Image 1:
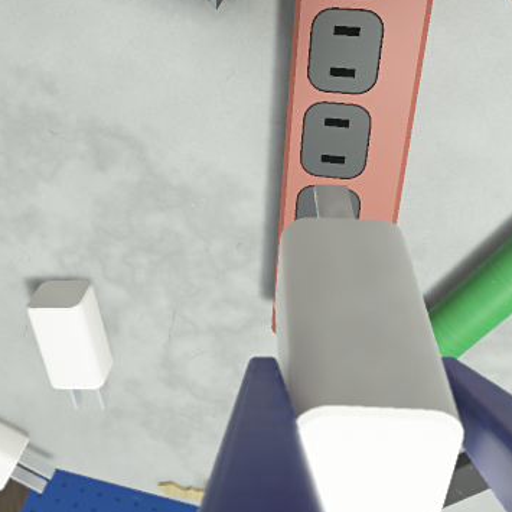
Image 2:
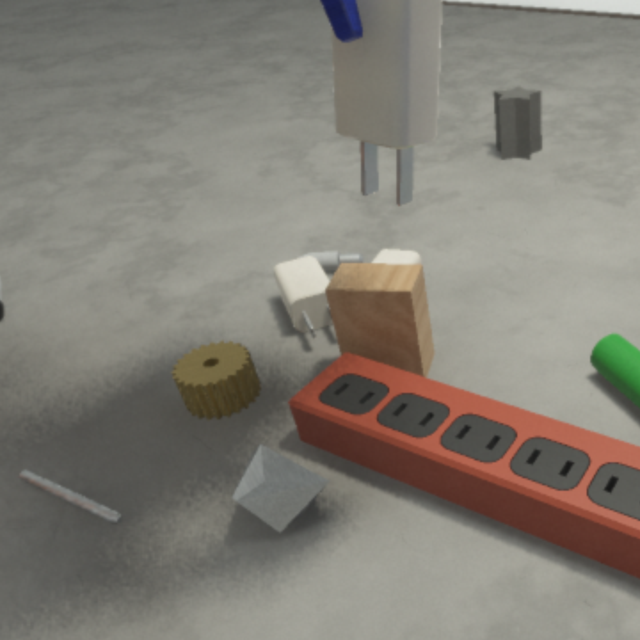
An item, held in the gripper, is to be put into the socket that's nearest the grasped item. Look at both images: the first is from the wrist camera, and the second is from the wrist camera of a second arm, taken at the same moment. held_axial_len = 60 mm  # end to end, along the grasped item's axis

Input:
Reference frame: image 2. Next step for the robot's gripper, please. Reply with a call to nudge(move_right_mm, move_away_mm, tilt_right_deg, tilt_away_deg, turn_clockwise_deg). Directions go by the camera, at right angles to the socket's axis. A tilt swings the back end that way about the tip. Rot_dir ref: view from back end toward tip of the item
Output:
nudge(-3.4, 3.2, -9, -4, 0)
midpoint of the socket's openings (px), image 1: (344, 52)
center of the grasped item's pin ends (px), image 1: (327, 213)
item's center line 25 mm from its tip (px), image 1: (340, 297)
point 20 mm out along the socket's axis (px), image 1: (342, 74)
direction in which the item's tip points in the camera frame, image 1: [0.07, -0.55, 0.83]
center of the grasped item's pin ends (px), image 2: (387, 198)
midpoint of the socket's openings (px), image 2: (413, 414)
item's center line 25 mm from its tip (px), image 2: (386, 110)
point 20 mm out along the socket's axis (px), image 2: (406, 373)
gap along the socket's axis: 89 mm
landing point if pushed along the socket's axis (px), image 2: (422, 418)
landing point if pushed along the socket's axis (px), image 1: (342, 67)
